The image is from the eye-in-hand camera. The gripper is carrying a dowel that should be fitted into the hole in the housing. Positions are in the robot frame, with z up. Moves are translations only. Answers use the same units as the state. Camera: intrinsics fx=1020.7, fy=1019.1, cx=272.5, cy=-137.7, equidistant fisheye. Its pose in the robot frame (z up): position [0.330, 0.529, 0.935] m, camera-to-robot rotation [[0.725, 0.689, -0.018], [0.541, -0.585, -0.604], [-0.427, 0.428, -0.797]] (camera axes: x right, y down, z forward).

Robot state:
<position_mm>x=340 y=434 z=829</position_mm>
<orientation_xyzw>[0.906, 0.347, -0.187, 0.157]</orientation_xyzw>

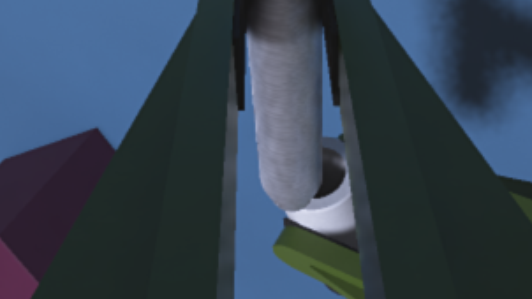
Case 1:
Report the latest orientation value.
[0.906, 0.347, -0.187, 0.157]
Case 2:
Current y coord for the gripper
434
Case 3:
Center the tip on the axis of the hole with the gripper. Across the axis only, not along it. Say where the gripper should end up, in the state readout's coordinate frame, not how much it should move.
x=340 y=437 z=823
